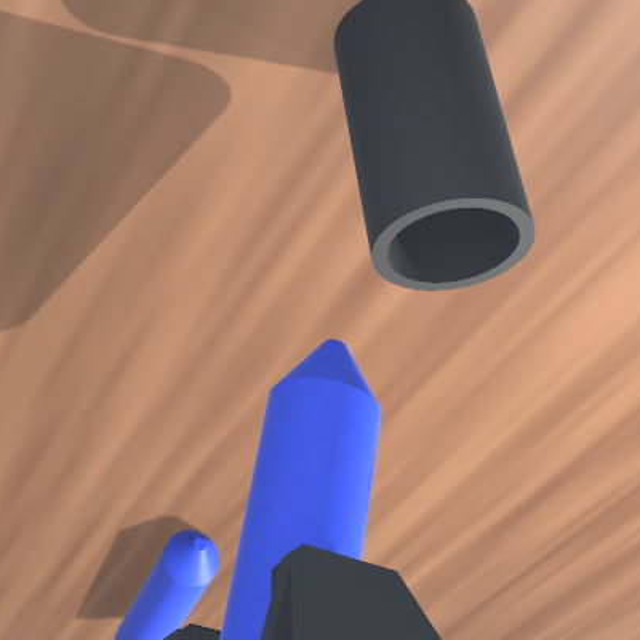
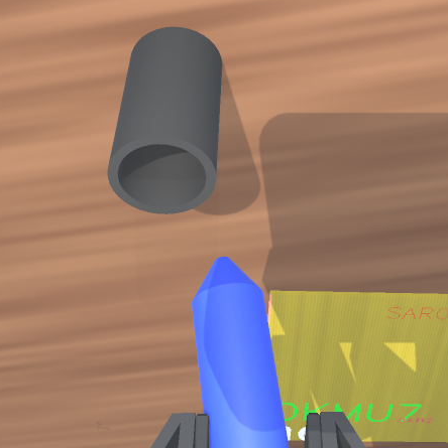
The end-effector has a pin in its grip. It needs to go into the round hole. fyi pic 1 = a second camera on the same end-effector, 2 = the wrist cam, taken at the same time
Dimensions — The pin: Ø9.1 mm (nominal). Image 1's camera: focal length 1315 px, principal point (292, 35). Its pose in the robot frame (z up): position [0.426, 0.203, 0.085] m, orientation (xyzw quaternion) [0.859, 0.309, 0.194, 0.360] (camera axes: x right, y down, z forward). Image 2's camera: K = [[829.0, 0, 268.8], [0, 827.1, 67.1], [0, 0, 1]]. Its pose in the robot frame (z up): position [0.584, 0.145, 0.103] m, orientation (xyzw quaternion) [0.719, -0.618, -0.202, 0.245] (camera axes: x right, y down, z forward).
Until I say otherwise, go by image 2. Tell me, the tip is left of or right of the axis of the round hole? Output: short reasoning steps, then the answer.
Tip at (222, 260), round hole at (162, 176)
Gap along the axis ≈ 7.1 mm
Pushed straight in, it lands at (223, 219)
Its miss has a component of 65.1 px right
Scale that way ≈ 7.46 px/mm
Offset = 65.1 / 7.46 = 8.7 mm
Final answer: right
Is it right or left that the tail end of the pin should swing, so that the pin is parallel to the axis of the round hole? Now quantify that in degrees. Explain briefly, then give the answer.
Tip at (222, 260)
20 mm back along its center line: (244, 417)
If it were straight, that would be at (216, 401)
The difference has a component of 30.6 px right
At about 8.8 px/mm, that's 30.6 / 8.8 = 3.5 mm
Its tail end leans asin(3.5 / 20) = 10° that way, so its tip points left
Final answer: 10° left
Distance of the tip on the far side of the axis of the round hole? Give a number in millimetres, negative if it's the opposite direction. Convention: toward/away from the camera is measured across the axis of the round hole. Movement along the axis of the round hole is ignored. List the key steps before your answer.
Image 2: tip at (222, 260), round hole at (162, 176)
Image 1: tip at (334, 345), round hole at (453, 246)
Let g be the gap along the axis, d the offset away from image 2's camera, and s the offset to the right in image 2
s ≈ 8.7 mm
In image 2 it looks 9.9 mm out along the axis: 0.71 g + 0.71 d - 0.04 s = 9.9
In image 1 it looks 5.9 mm out along the axis: 0.85 g - 0.41 d + 0.32 s = 5.9
Solving: g = 7.2 mm, d = 7.3 mm
Final answer: 7.3
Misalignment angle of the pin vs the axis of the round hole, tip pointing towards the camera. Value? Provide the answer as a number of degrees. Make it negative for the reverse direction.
13
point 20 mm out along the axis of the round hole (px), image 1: (504, 469)
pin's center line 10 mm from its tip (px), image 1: (315, 459)
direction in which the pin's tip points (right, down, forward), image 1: [0.17, -0.73, 0.67]
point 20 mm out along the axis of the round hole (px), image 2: (146, 302)
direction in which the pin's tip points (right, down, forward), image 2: [-0.16, -0.77, 0.62]
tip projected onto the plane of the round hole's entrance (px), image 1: (323, 271)
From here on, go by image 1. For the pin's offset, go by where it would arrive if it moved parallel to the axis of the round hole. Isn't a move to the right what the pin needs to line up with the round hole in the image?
Yes
